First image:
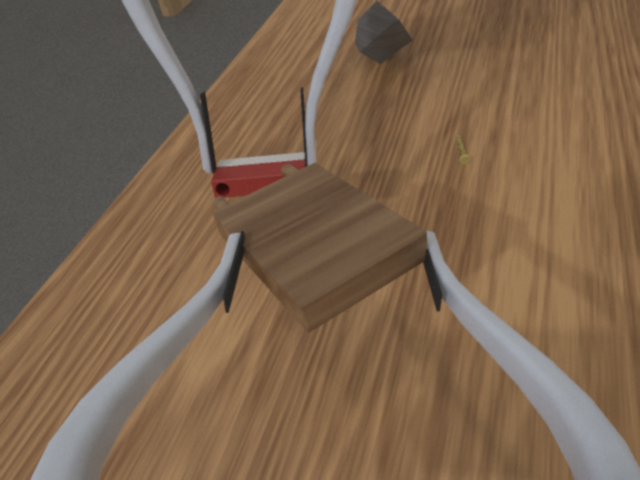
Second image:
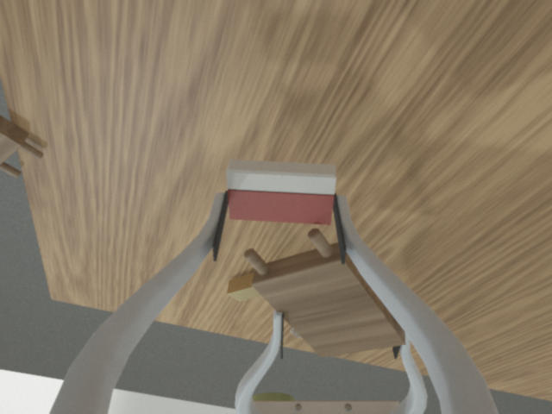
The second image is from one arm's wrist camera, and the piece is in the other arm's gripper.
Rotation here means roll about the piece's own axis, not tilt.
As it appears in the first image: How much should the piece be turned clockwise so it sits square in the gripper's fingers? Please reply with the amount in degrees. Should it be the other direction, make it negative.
12

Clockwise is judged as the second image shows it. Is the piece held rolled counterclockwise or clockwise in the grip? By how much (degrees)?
12° clockwise
